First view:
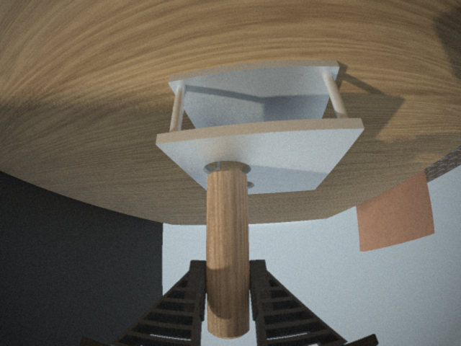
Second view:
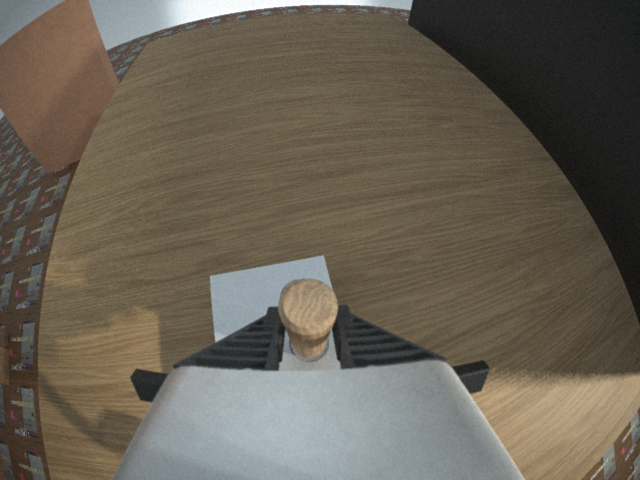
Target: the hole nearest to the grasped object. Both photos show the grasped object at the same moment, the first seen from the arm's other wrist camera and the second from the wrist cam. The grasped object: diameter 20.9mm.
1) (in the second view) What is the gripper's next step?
It's lined up and straight, so guide it straight in.
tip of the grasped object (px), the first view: (227,173)
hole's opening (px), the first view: (227,169)
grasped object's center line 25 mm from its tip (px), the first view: (227,221)
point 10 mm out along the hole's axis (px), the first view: (227,188)
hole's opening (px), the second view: (309,342)
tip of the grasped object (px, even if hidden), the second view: (309,341)
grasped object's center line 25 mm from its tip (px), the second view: (308,334)
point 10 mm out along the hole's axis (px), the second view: (308,340)
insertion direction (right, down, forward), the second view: [-0.03, 0.49, 0.87]
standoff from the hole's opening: 2 mm
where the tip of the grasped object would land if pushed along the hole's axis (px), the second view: (309,342)
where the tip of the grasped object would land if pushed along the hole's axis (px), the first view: (227,170)
